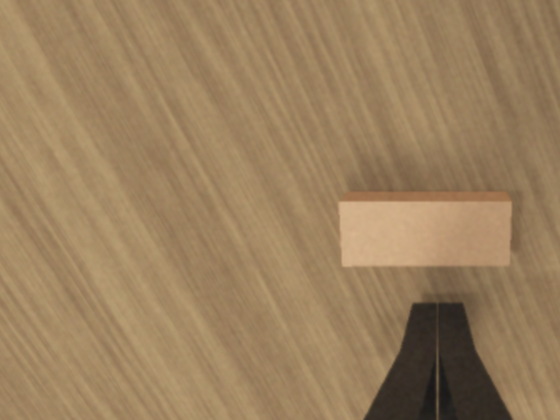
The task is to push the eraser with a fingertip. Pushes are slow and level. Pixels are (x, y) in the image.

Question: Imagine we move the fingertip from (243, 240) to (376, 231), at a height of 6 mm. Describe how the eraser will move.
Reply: It slides along with almost no turn.
